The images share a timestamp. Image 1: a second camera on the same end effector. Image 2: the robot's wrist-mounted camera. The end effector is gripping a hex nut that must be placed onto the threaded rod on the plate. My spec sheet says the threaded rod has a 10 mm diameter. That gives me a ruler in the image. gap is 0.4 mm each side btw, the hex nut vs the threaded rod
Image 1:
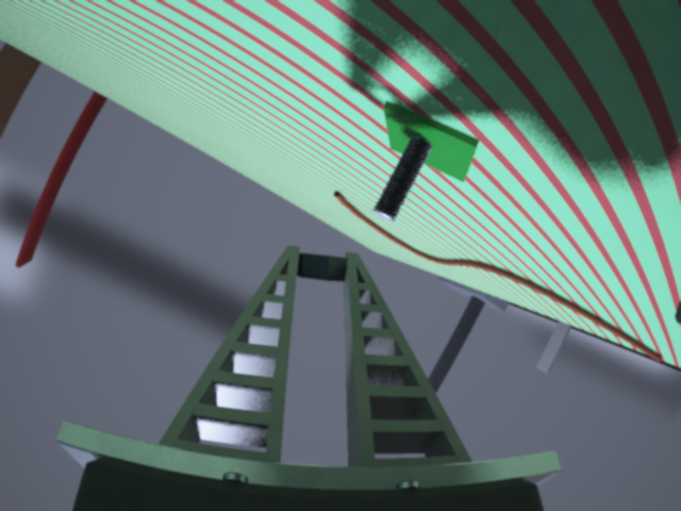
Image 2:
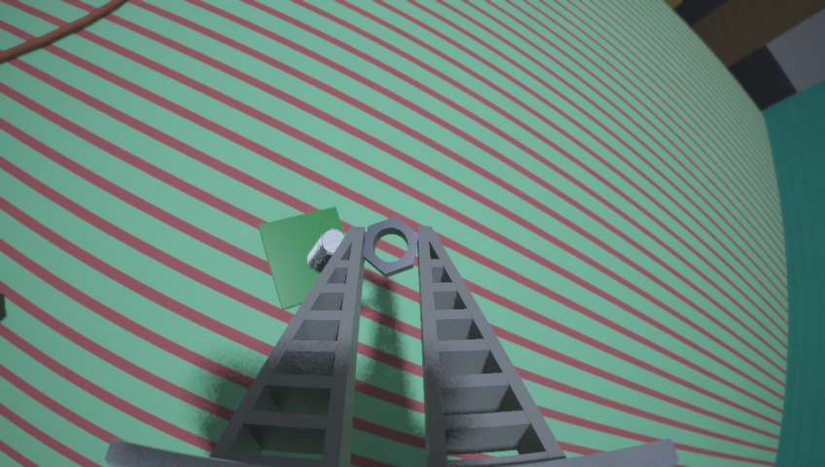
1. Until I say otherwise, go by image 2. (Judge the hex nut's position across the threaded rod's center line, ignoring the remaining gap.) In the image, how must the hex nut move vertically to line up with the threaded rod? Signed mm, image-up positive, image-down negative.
+8 mm
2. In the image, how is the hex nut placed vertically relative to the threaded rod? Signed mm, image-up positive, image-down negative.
-8 mm
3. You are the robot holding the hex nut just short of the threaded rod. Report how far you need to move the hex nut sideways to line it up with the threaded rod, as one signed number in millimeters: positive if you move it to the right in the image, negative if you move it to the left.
-14 mm
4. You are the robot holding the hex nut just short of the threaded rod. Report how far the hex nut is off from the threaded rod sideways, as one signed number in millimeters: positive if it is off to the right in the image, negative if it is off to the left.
+14 mm
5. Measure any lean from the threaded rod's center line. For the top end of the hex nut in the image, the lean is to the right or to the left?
left
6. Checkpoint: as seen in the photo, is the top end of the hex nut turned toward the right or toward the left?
left
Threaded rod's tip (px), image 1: (382, 216)
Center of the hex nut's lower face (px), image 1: (322, 255)
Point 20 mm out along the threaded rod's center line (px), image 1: (358, 262)
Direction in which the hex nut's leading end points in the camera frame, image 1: [0.11, -0.99, 0.02]
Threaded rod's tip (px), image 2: (334, 241)
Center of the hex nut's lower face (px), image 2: (391, 250)
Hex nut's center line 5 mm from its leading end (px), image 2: (390, 247)
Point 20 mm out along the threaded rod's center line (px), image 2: (347, 226)
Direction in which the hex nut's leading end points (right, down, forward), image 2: [-0.01, 0.25, 0.97]
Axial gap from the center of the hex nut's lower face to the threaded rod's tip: 24 mm
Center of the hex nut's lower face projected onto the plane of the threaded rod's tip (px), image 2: (369, 264)
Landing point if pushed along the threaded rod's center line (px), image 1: (354, 196)
